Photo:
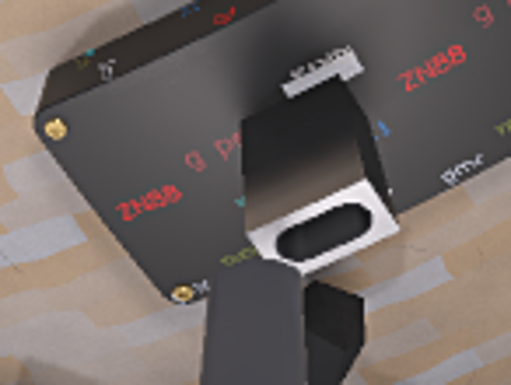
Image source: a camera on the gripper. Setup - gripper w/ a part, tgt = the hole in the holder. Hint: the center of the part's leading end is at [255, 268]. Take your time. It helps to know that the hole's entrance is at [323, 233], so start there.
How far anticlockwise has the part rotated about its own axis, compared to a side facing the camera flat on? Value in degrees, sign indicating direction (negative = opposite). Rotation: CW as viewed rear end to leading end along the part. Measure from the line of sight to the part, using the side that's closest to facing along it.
10
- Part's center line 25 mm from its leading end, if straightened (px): [261, 362]
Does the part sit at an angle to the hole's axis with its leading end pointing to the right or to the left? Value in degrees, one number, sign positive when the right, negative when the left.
2
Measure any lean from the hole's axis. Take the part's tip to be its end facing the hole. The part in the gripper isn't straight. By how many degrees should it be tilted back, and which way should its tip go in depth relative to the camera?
4°, tip toward the camera
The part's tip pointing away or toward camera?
away
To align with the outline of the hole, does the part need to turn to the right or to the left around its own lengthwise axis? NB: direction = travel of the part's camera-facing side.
Left
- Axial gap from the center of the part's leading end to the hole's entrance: 7.7 mm
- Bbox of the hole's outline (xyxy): [274, 203, 372, 261]
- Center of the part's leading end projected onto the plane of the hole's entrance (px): [253, 243]
